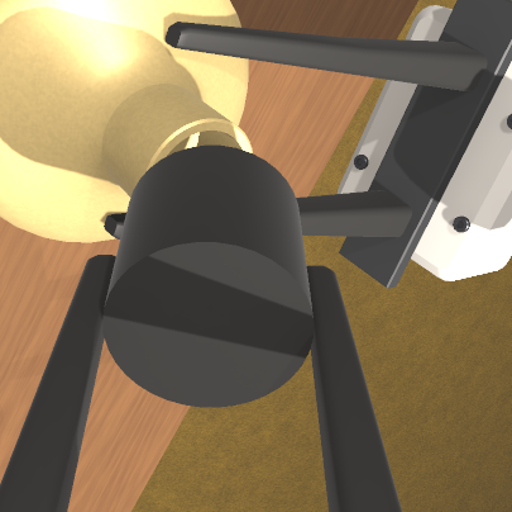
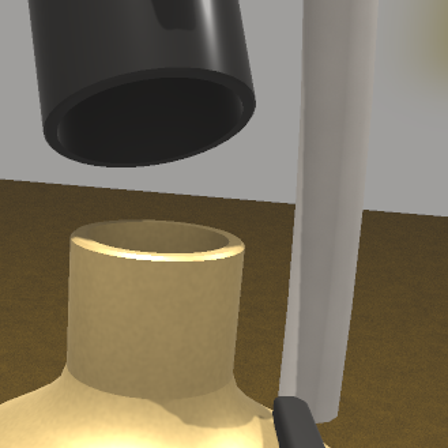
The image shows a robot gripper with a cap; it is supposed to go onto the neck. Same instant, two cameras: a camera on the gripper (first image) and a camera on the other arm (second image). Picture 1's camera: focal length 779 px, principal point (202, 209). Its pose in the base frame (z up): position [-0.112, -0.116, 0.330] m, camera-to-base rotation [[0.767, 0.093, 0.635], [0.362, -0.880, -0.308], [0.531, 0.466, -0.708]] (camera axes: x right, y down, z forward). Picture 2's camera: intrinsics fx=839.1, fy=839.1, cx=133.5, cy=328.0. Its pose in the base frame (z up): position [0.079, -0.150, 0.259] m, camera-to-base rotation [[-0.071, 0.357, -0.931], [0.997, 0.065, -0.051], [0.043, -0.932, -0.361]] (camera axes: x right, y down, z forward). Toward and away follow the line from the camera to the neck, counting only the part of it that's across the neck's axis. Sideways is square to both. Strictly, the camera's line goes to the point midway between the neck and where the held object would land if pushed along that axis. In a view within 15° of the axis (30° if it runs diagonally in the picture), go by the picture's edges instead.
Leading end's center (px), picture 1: (213, 222)
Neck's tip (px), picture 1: (201, 179)
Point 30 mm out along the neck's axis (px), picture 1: (302, 266)
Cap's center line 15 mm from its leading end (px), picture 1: (210, 277)
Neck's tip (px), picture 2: (157, 236)
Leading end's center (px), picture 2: (150, 125)
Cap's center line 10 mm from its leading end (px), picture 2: (140, 54)
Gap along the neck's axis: 13.4 mm
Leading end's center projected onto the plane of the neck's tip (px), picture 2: (144, 227)
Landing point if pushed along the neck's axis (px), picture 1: (173, 185)
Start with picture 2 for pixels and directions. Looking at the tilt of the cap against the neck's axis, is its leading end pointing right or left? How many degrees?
Right, 10.8 deg
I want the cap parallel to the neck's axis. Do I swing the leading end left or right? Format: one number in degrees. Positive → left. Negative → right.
10.8
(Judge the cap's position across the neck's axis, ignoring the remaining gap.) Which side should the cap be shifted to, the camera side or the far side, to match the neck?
The camera side, 5.1 mm.
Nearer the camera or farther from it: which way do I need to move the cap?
Nearer the camera.
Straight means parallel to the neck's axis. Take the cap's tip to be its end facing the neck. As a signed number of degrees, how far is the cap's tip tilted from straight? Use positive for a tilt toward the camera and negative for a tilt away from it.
+30.2°
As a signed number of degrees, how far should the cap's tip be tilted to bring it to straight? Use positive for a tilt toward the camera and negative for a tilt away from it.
-30.2°
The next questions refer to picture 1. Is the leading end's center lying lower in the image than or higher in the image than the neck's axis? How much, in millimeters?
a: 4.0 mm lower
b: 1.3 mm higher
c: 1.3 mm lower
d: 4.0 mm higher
a
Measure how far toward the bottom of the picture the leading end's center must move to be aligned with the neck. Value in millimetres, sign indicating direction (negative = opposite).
-4.0
